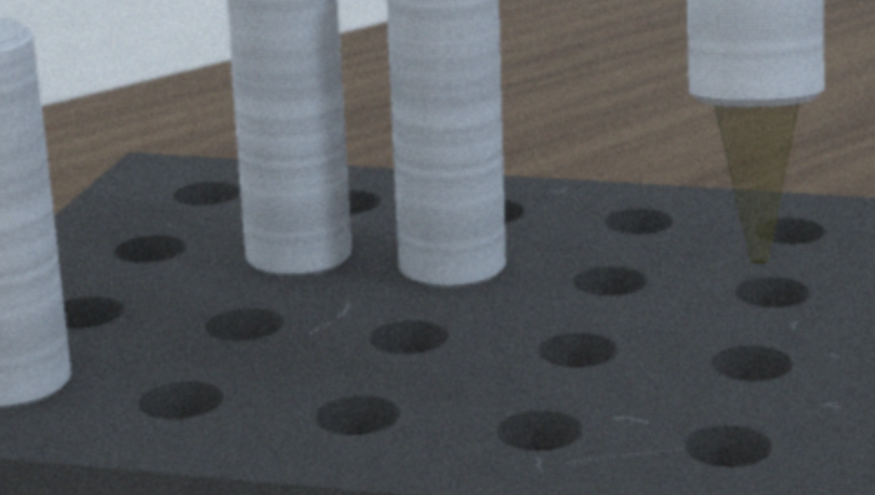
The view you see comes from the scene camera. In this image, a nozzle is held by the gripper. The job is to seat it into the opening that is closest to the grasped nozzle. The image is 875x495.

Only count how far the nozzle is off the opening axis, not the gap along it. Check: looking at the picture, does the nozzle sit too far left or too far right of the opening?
Too far right

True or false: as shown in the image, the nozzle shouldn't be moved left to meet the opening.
False

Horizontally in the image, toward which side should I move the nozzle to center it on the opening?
The left.

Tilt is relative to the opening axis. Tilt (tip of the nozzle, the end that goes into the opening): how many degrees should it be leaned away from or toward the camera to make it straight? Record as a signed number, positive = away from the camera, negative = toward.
10°

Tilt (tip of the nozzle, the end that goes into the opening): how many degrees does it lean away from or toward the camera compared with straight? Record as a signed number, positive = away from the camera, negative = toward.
-10°

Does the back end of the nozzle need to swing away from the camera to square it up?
No

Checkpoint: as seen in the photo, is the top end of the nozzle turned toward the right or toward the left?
left
